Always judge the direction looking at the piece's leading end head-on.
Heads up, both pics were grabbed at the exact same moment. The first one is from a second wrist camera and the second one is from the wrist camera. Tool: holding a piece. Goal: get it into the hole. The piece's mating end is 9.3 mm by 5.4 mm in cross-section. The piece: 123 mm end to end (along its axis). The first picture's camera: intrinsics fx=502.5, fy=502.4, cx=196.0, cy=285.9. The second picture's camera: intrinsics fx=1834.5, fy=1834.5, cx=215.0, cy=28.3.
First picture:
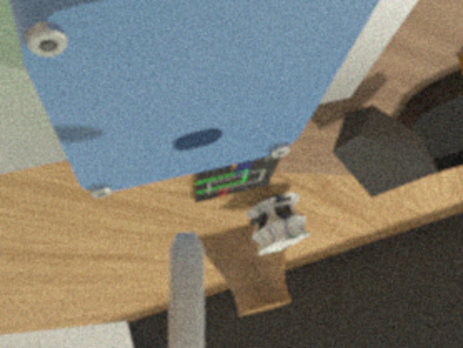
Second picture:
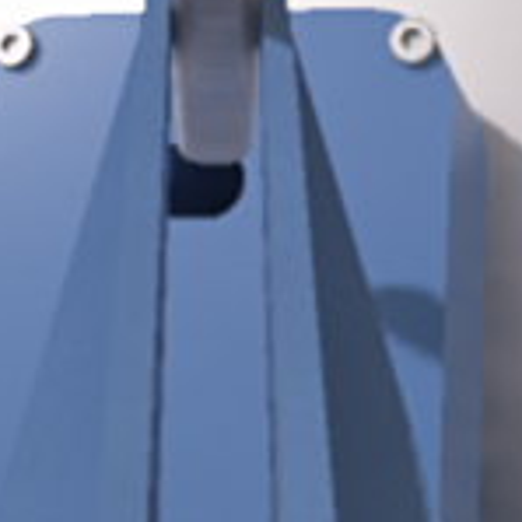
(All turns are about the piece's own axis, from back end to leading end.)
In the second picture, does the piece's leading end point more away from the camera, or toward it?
Away
